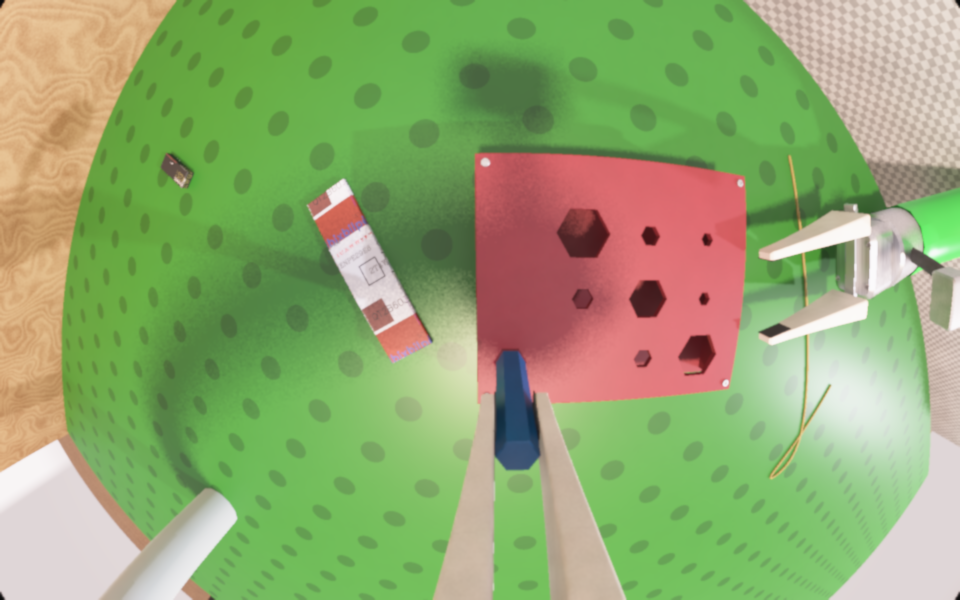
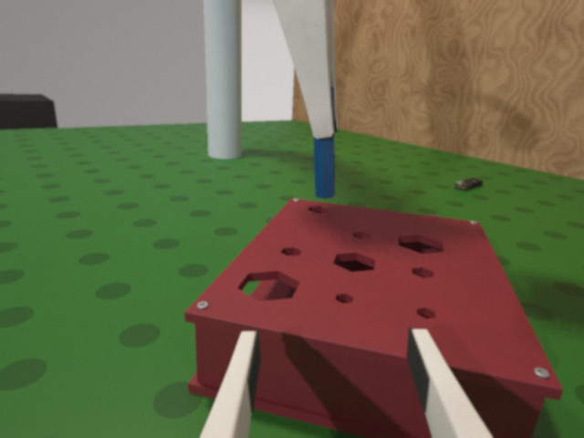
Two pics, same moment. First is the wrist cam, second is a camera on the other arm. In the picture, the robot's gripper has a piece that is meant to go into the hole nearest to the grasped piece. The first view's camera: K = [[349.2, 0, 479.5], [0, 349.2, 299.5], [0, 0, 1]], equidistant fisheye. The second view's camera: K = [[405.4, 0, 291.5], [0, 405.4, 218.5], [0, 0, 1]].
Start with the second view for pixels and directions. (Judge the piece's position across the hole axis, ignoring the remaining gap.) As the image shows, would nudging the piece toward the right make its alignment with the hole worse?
Yes

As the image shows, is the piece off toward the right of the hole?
Yes

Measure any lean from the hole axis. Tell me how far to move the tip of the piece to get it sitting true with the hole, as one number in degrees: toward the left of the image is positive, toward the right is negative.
5.6°
